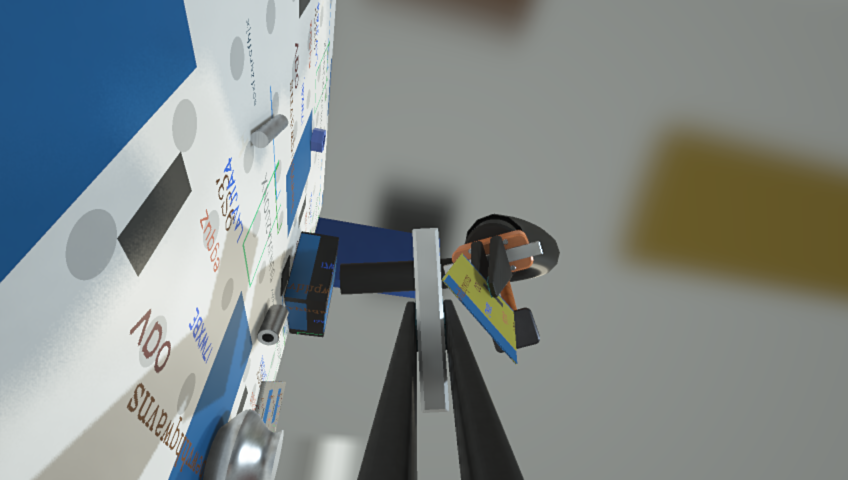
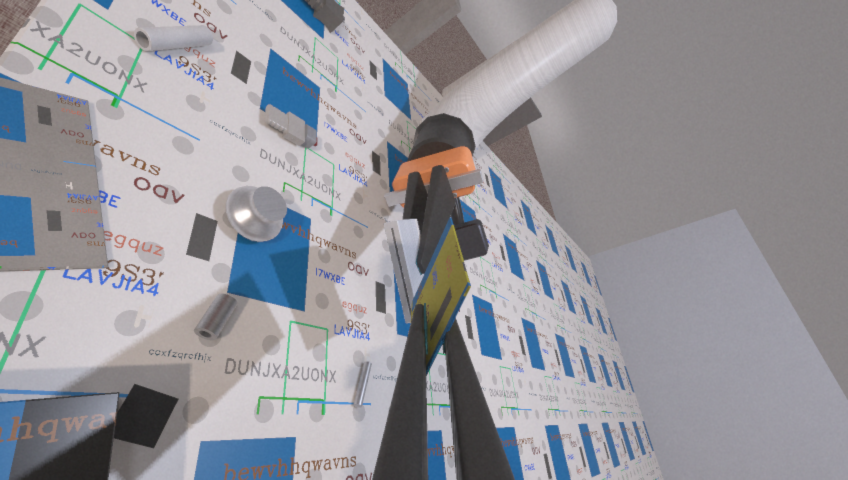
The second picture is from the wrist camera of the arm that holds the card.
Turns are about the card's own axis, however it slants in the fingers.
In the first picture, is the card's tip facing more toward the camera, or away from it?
Toward
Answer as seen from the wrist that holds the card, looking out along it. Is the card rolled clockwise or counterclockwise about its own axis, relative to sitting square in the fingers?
Clockwise
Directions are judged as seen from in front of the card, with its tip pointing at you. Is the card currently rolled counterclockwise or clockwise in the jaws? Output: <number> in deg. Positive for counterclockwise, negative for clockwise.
+26
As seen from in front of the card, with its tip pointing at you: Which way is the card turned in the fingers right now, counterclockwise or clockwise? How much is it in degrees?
26° counterclockwise
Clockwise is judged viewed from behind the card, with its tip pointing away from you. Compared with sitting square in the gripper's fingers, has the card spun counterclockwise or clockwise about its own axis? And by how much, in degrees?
26° clockwise
